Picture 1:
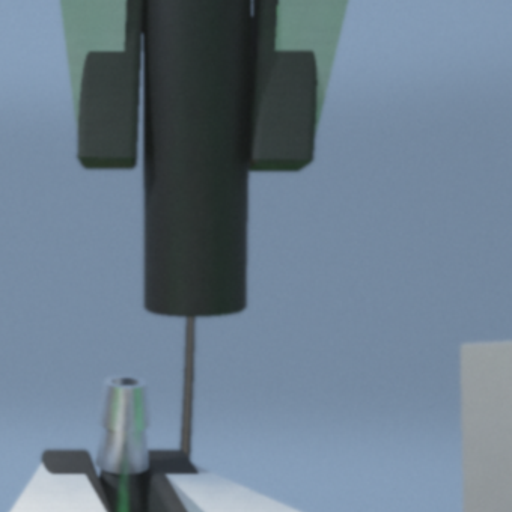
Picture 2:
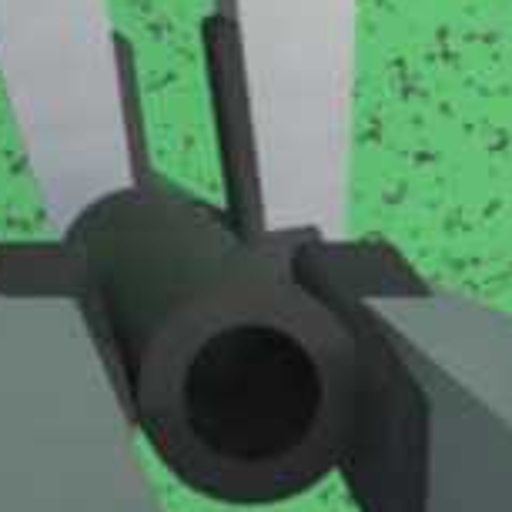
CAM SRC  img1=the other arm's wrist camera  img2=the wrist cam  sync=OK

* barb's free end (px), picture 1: (125, 381)
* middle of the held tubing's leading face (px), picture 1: (194, 309)
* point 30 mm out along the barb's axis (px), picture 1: (134, 155)
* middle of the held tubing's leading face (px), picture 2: (140, 270)
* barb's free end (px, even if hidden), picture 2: (231, 296)
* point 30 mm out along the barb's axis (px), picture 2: (297, 350)
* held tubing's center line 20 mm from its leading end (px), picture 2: (186, 321)
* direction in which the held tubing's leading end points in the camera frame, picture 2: [-0.04, -0.04, 1.00]
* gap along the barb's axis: 11.1 mm
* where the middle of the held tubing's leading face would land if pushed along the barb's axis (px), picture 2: (125, 255)
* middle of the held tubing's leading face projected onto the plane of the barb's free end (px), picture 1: (190, 391)
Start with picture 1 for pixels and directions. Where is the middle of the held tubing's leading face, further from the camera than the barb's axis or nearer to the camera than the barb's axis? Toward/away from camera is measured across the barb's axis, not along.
nearer
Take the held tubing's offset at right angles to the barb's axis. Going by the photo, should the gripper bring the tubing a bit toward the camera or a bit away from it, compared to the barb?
A bit away from the camera, 3.1 mm.
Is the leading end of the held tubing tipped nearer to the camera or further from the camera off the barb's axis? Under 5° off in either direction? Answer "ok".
ok
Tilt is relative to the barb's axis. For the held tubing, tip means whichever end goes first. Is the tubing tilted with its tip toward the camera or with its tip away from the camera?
It's tilted 3° with its tip toward the camera.
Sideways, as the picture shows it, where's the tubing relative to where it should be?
Too far right
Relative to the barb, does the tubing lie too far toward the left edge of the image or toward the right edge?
It lies too far toward the right edge.
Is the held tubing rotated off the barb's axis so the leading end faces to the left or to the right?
right
